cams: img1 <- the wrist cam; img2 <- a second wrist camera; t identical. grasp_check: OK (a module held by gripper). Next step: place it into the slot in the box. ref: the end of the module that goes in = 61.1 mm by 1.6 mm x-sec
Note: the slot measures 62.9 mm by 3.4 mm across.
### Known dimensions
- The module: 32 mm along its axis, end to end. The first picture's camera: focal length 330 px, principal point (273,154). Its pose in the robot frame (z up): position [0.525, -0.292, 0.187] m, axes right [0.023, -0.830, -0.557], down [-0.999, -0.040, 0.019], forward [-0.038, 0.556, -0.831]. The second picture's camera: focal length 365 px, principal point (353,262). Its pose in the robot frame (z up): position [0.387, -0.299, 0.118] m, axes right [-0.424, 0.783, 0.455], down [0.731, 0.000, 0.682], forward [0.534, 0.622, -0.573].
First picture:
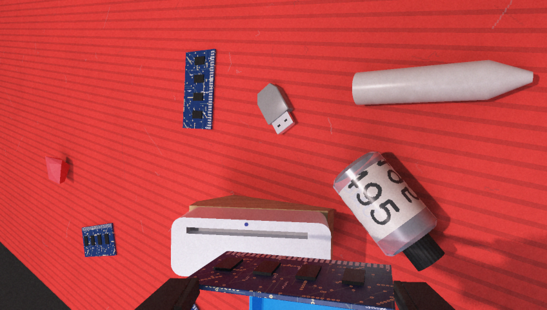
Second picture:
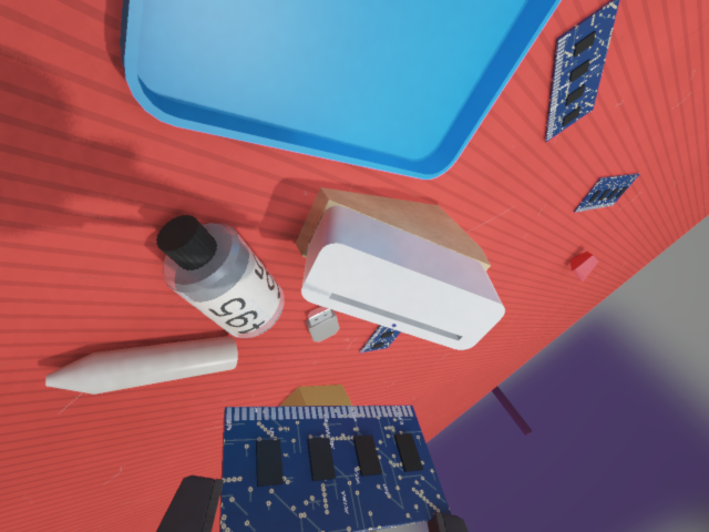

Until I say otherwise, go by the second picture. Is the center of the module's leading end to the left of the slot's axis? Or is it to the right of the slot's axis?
left

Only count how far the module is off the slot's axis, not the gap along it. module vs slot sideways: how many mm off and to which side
27.0 mm, left

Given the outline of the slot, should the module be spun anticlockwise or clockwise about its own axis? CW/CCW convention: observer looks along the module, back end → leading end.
clockwise

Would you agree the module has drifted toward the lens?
Yes

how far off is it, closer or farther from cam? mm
closer, 10.4 mm

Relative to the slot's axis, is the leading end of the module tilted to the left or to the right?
left

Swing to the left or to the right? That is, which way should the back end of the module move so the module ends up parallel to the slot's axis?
left

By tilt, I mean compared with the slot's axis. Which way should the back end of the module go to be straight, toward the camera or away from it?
Toward the camera, by 7°.

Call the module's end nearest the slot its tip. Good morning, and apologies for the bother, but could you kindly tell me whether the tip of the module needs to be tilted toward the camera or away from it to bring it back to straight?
Away
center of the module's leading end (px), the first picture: (302,259)
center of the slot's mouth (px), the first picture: (246,233)
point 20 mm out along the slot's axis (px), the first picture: (238,245)
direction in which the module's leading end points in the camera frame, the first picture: [0.31, -0.02, 0.95]
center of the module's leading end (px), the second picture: (328,406)
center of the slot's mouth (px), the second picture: (399,318)
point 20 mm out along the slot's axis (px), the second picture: (405,356)
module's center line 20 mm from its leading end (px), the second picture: (341,477)
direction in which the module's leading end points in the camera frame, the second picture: [-0.22, -0.66, 0.72]
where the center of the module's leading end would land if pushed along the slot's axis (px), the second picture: (332,304)
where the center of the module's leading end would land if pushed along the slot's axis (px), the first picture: (302,227)

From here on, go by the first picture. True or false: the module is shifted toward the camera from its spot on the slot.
True

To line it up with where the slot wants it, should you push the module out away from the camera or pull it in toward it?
Push out
